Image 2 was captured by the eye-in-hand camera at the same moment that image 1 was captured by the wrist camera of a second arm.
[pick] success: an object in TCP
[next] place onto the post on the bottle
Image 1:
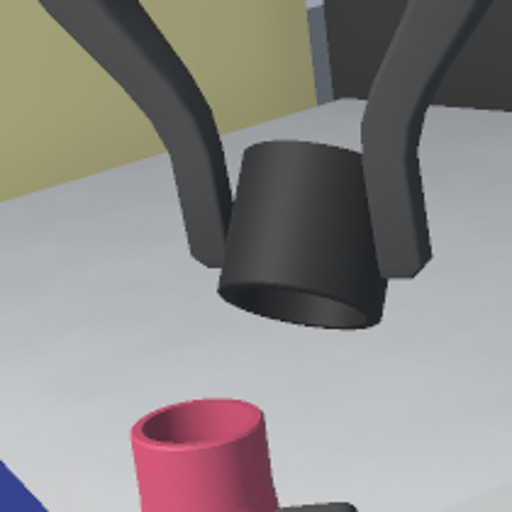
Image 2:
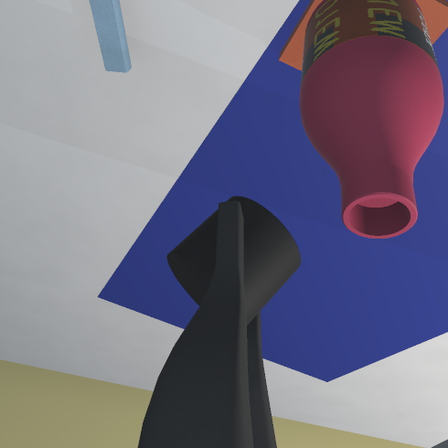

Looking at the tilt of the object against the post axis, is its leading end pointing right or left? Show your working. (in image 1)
Leading end at (298, 307)
20 mm back along its center line: (323, 175)
If it were straight, that would be at (282, 172)
The difference has a component of 42.4 px right
At about 6.99 px/mm, that's 42.4 / 6.99 = 6.1 mm
Its rear end leans asin(6.1 / 20) = 18° that way, so its leading end points left
=> left

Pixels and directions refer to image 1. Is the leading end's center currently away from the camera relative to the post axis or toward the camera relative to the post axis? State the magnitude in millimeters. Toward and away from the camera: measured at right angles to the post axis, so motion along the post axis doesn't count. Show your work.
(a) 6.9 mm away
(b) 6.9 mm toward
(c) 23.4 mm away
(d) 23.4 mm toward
Image 1: leading end at (298, 307), post at (197, 421)
Image 2: leading end at (262, 233), post at (378, 217)
Let g be the gap along the axis, d the offset away from image 1's camera, and s the offset to the right in image 1
s ≈ 16.0 mm
In image 1 it looks 14.2 mm out along the axis: 0.94 g + 0.35 d - 0.01 s = 14.2
In image 2 it looks -27.9 mm across the axis (right is positive): -0.9 d - 0.43 s = -27.9
Solving: g = 6.6 mm, d = 23.4 mm
=> c

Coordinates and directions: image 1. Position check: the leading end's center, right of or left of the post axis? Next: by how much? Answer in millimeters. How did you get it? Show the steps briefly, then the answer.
Leading end at (298, 307), post at (197, 421)
Gap along the axis ≈ 6.7 mm
Pushed straight on, it lands at (304, 351)
Its miss has a component of 115.2 px right
Scale that way ≈ 7.19 px/mm
Offset = 115.2 / 7.19 = 16.0 mm
=> right, 16.0 mm

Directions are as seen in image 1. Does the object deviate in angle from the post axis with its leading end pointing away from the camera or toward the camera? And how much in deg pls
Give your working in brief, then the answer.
If it were straight, the object would be seen about 73° from end-on
It's seen about 103° from end-on
Its rear end leans 103 - 73 = 30° away from the camera, so its leading end points toward the camera
=> toward, 30 degrees
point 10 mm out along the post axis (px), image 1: (186, 351)
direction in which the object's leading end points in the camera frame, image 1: [-0.17, 0.97, -0.16]
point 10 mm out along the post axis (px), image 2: (381, 251)
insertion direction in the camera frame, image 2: [0.15, -0.71, 0.68]
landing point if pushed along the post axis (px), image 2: (265, 212)
